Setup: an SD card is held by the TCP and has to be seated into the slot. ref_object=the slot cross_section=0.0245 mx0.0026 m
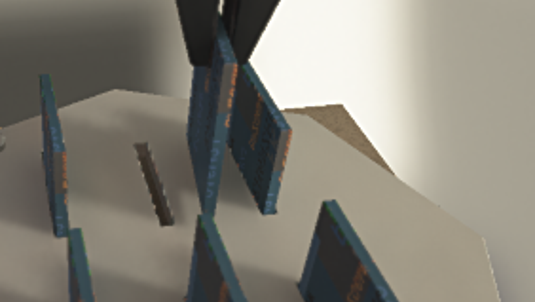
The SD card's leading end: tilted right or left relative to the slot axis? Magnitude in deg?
0°
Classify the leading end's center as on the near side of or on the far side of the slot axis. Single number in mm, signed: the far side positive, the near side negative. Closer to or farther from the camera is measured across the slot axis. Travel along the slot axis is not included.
-0.7
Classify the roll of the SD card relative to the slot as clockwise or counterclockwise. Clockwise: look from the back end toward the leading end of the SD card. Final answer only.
clockwise
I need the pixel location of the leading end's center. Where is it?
[199, 174]
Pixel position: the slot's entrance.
[153, 181]
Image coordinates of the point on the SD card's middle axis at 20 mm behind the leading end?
[210, 86]
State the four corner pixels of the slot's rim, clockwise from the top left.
[134, 143], [146, 142], [174, 224], [161, 225]
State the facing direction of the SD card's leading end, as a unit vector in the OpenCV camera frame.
[0.00, 0.78, 0.63]
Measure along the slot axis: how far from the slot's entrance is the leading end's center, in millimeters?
3.6 mm
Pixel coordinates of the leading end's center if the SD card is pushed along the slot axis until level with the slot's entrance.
[197, 188]
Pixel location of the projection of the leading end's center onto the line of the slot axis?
[154, 167]
